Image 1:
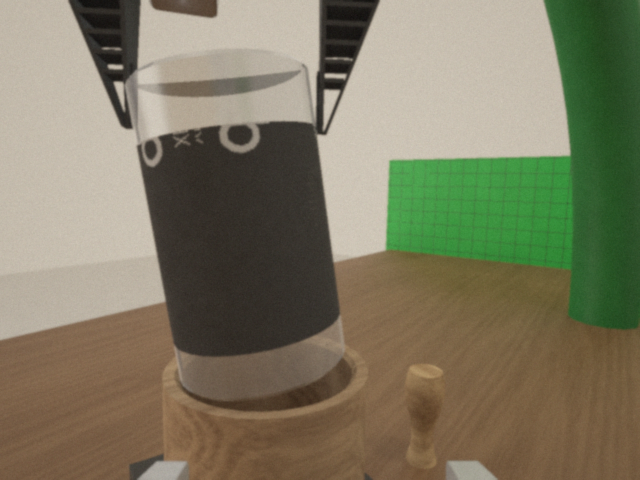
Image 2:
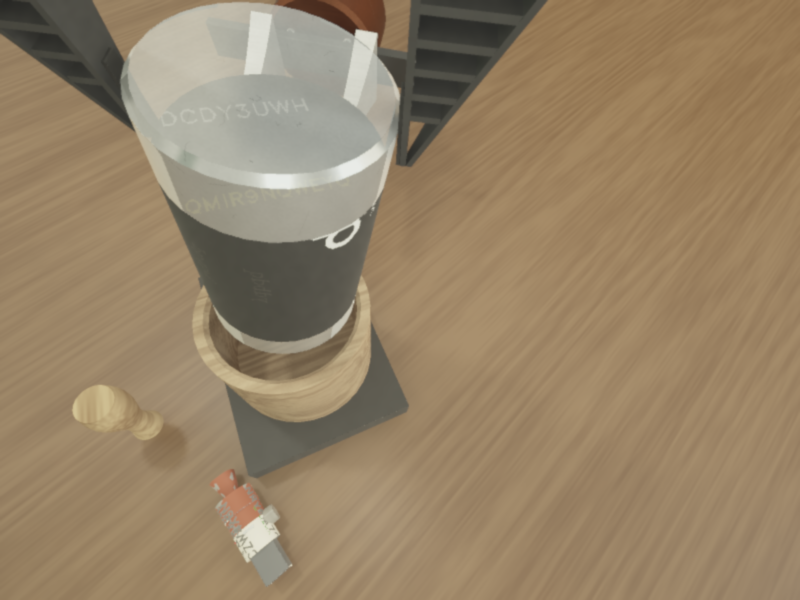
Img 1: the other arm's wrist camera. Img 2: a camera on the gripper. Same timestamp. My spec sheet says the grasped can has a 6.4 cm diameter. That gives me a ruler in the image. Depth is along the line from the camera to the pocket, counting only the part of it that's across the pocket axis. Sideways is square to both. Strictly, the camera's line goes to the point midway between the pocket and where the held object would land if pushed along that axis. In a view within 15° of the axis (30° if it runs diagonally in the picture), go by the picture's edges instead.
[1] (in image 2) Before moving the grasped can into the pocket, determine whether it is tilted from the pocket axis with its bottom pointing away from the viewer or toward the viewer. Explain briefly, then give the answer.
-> Bottom at (286, 290)
50 mm back along its center line: (282, 226)
If it were straight, that would be at (261, 223)
The difference has a component of 8.7 px toward the viewer
At about 2.19 px/mm, that's 8.7 / 2.19 = 4.0 mm
Its top leans asin(4.0 / 50) = 5° that way, so its bottom points away from the viewer
=> Away
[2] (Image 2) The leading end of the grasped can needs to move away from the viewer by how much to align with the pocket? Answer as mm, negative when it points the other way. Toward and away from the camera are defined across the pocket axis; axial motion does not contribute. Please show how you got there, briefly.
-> Image 2: bottom at (286, 290), pocket at (283, 308)
Image 1: bottom at (265, 361), pocket at (268, 365)
Let g be the gap along the axis, d the offset away from image 2's camera, and s the offset to the right in image 2
s ≈ 4.4 mm
In image 2 it looks 7.1 mm out along the axis: 0.49 g + 0.87 d - 0.02 s = 7.1
In image 1 it looks 1.5 mm out along the axis: 0.92 g - 0.35 d - 0.19 s = 1.5
Solving: g = 4.7 mm, d = 5.6 mm
=> -5.6
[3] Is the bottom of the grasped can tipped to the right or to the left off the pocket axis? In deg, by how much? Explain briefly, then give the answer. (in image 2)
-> Bottom at (286, 290)
50 mm back along its center line: (282, 226)
If it were straight, that would be at (261, 223)
The difference has a component of 18.6 px to the right
At about 2.82 px/mm, that's 18.6 / 2.82 = 6.6 mm
Its top leans asin(6.6 / 50) = 8° that way, so its bottom points to the left
=> 8° left
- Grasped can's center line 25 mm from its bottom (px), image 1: (255, 300)
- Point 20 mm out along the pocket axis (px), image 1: (268, 318)
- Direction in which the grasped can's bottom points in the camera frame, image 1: [0.13, 0.98, 0.13]
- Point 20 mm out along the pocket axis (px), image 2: (274, 287)
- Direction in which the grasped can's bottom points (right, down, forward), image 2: [-0.21, 0.44, 0.87]
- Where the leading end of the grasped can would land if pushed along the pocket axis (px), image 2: (288, 295)
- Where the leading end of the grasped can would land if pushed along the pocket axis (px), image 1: (265, 372)
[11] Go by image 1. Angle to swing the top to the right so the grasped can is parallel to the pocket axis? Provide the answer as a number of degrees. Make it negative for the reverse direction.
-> 9
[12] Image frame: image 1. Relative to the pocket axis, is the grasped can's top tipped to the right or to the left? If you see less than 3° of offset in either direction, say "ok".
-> Left
